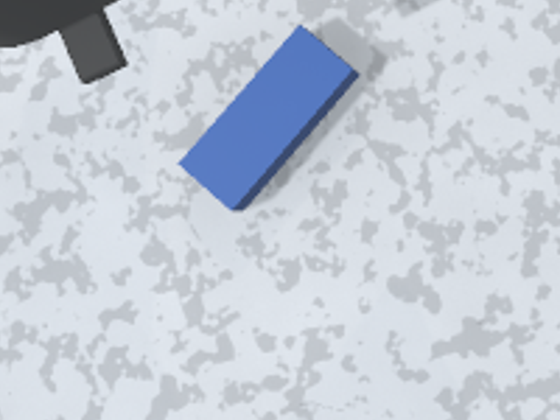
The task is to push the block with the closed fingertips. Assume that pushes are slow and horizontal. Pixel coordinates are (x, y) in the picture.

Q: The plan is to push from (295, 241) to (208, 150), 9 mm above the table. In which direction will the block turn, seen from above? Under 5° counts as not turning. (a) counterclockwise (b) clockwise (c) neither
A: b
